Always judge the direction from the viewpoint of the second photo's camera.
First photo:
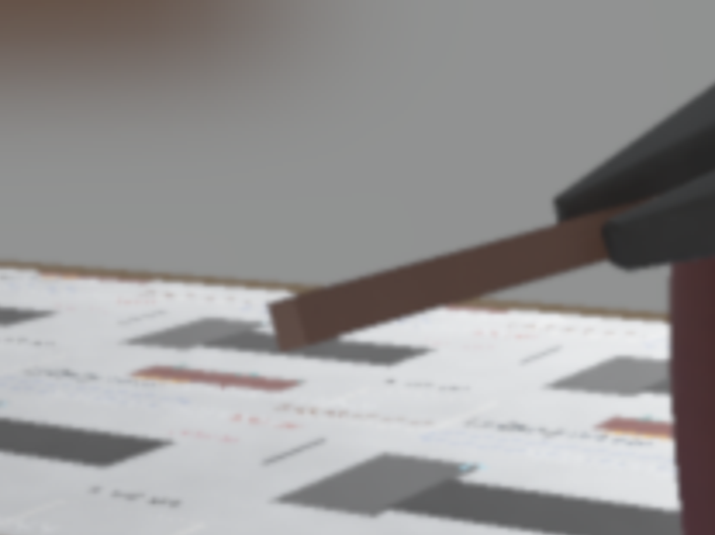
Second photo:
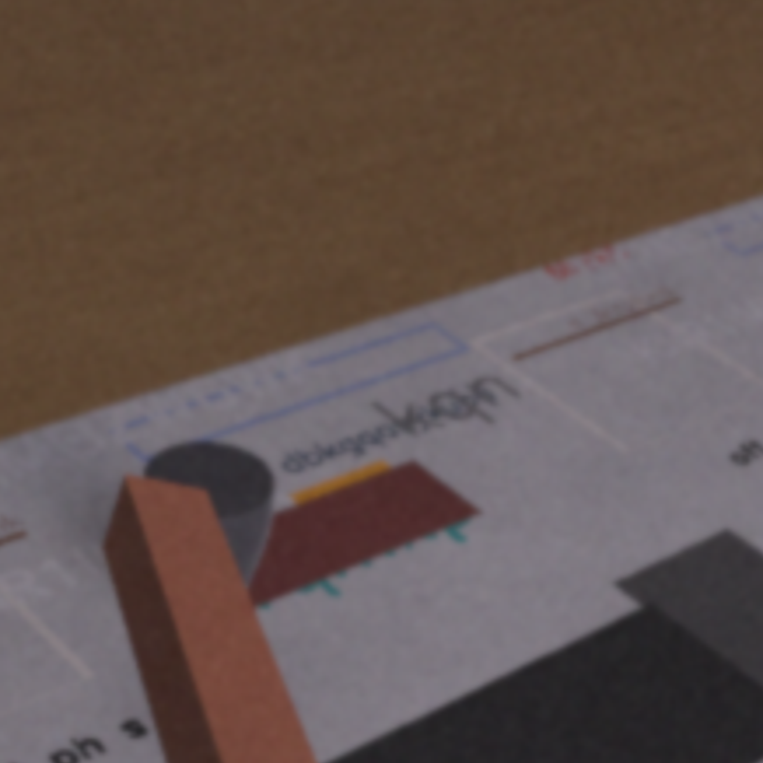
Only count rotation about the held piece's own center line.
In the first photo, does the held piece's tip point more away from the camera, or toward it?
toward
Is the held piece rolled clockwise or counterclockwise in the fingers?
clockwise
